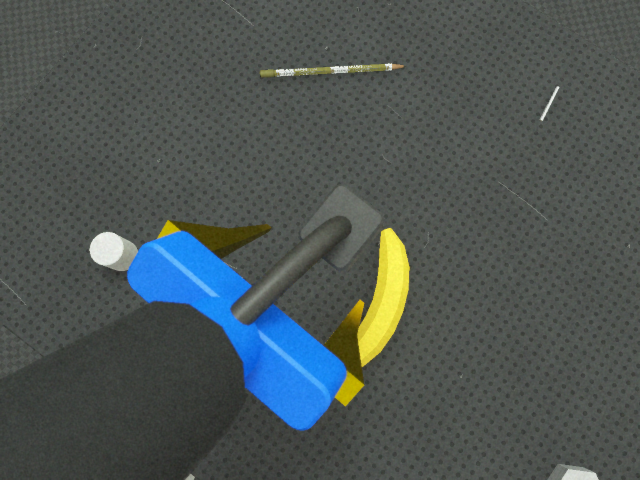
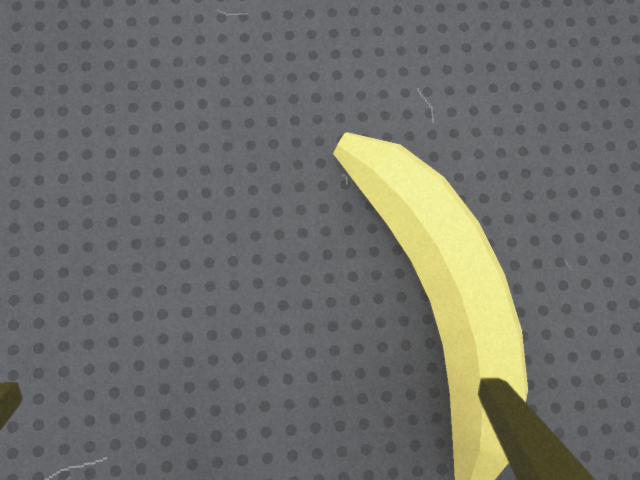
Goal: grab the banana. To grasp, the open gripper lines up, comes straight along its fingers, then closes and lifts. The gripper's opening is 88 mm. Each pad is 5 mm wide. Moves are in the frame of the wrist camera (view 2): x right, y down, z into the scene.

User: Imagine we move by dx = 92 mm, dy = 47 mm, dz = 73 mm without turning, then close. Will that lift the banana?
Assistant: Yes.
